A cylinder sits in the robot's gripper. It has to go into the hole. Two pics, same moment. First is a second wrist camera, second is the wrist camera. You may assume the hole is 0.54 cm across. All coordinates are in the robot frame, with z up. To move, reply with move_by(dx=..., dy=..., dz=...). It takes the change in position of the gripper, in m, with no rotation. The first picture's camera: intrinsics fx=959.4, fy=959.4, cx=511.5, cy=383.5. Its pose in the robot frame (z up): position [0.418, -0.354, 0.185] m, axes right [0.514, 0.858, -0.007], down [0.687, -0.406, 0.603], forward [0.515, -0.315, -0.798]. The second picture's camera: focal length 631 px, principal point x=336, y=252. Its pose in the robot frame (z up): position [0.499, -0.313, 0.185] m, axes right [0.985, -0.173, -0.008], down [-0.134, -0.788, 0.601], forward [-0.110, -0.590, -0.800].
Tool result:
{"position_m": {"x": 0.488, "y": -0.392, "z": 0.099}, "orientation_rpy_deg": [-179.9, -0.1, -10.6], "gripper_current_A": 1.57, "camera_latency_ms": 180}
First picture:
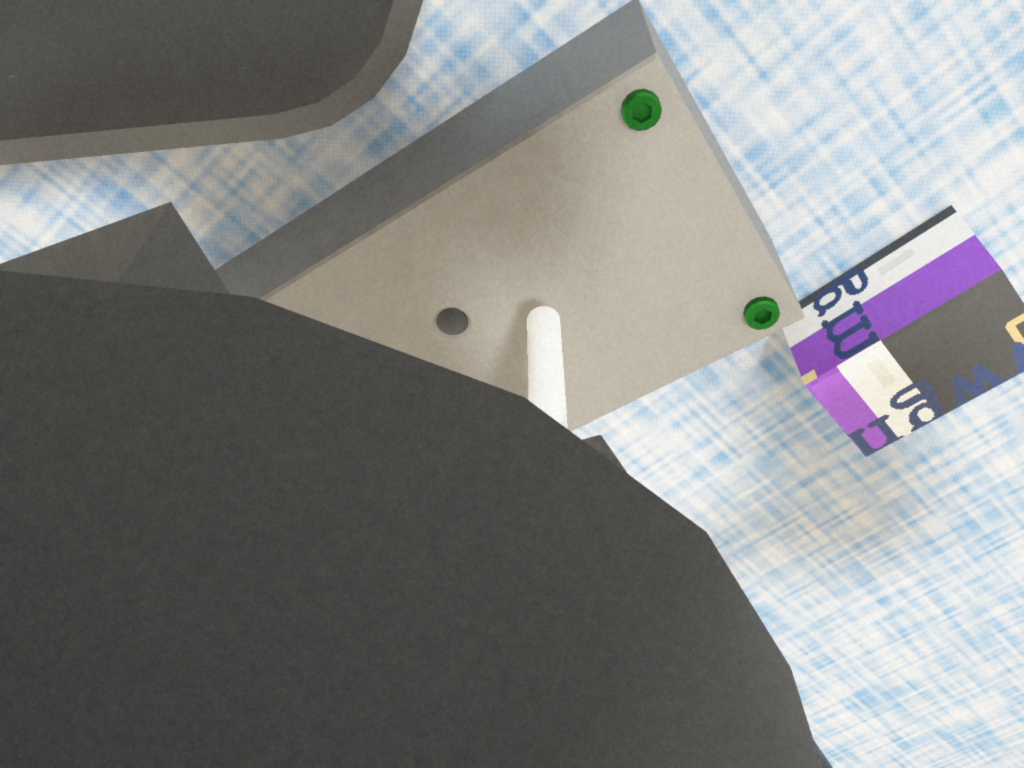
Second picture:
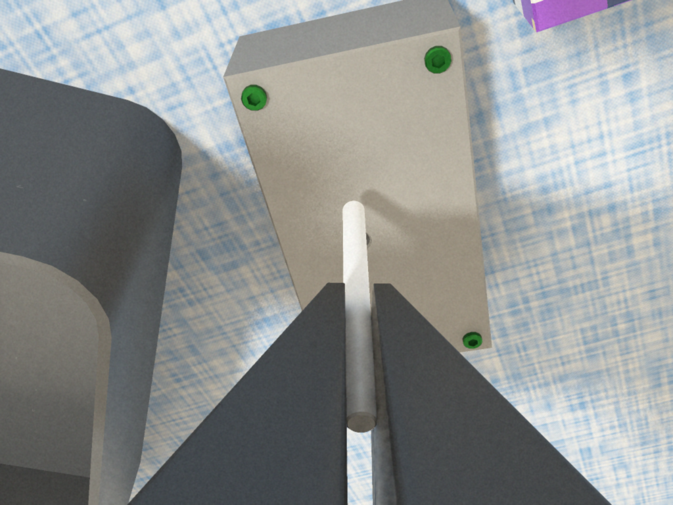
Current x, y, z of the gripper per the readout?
{"x": 0.488, "y": -0.392, "z": 0.099}

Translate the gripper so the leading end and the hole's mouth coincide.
move_by(dx=-0.001, dy=-0.016, dz=-0.010)
